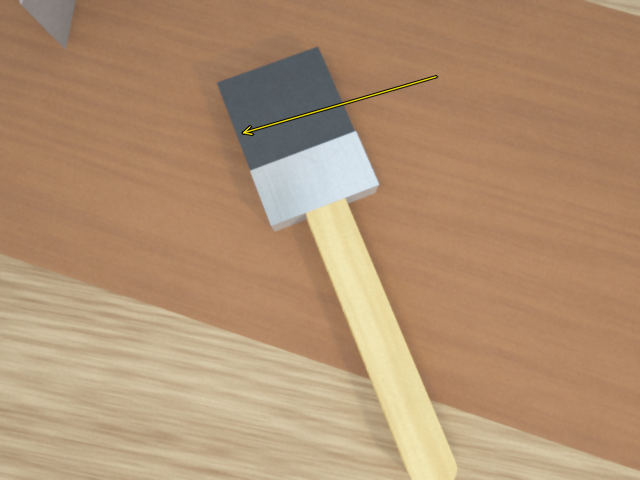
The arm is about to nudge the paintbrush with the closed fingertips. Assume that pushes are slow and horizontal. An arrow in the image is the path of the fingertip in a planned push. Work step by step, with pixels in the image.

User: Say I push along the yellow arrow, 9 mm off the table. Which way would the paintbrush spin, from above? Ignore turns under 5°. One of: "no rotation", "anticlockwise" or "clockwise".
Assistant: Center of mass: (327, 214)
Path: (436, 76) to (243, 132)
Looking along the push, its line passes 46 mm right of the center of mass.
Pushing on the right turns it counterclockwise.
Answer: anticlockwise
